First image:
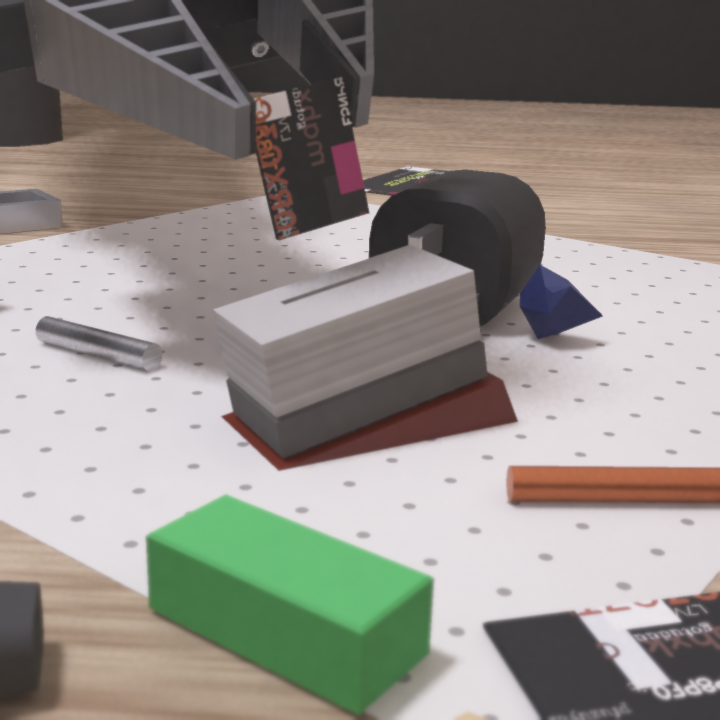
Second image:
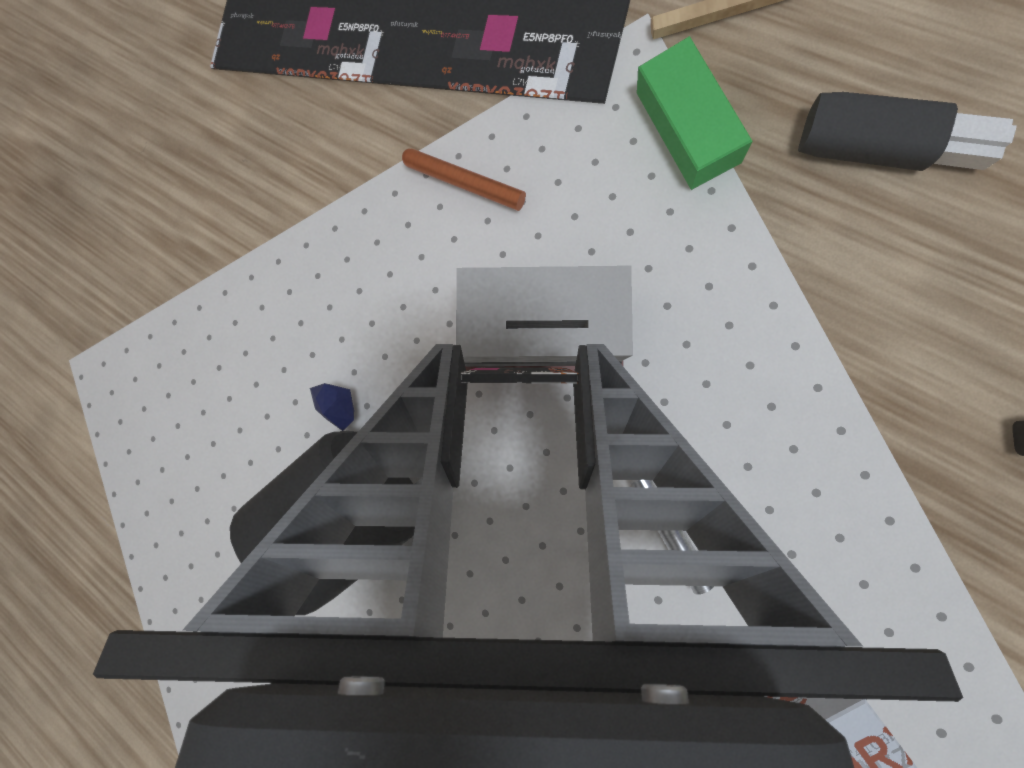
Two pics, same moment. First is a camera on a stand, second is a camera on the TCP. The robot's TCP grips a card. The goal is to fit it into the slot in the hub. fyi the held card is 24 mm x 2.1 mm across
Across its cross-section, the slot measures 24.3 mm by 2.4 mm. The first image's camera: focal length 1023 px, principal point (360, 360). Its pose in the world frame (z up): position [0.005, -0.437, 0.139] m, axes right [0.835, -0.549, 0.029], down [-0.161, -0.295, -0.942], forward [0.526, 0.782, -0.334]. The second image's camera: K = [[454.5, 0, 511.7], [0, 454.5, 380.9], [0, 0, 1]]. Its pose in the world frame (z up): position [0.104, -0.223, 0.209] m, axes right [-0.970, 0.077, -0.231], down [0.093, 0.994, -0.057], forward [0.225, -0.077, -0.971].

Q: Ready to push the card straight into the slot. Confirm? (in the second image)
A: No. Tilt the card's tail end 7 deg toward the top of the picture, pivoting on its leading end. Move the card 7 mm to the right and 15 mm toward the top of the picture. Then push it straight in.
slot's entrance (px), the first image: (330, 287)
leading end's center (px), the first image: (323, 226)
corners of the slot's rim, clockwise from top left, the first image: (279, 301), (374, 270), (379, 272), (284, 304)
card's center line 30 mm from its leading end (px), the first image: (295, 97)
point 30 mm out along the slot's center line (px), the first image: (308, 156)
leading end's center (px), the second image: (521, 371)
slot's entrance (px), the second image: (547, 324)
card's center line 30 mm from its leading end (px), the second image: (519, 377)
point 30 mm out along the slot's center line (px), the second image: (552, 300)
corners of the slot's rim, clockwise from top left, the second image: (506, 320), (588, 320), (588, 328), (506, 328)
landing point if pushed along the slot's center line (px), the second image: (522, 373)
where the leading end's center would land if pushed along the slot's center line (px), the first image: (329, 262)

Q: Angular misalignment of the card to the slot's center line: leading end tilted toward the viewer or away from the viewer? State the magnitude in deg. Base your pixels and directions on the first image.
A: toward, 7 deg

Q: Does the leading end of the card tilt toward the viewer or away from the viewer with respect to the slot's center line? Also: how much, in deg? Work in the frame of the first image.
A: toward, 7 deg

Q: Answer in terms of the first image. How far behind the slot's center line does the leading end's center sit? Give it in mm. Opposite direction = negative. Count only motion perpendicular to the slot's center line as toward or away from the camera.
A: 16

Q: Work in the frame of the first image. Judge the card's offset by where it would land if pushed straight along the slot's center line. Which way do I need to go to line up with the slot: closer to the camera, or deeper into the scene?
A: Closer to the camera.
